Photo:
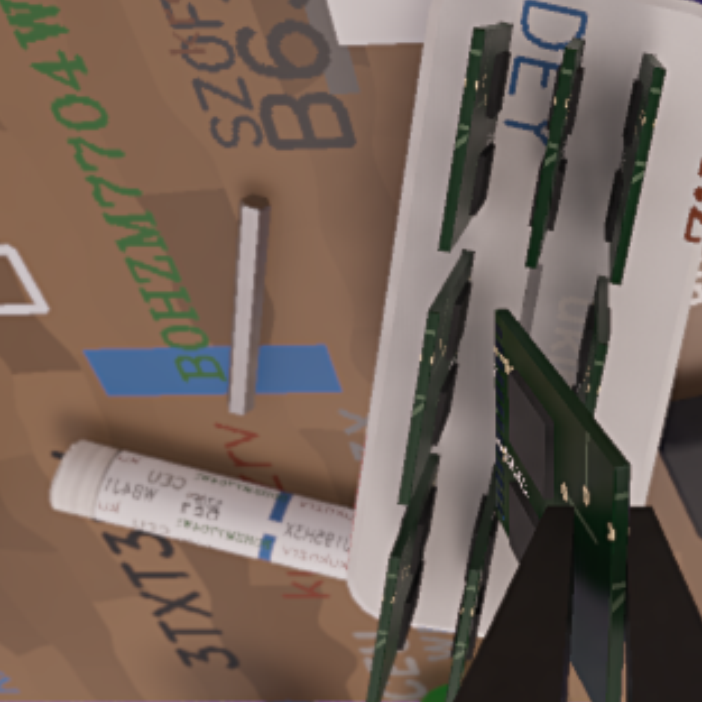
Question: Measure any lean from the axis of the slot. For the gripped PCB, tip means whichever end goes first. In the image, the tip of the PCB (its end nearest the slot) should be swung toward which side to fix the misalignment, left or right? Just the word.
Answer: right
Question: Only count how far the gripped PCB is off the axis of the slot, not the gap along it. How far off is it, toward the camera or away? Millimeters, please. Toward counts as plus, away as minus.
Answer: +6 mm
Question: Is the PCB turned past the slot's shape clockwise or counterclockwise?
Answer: counterclockwise
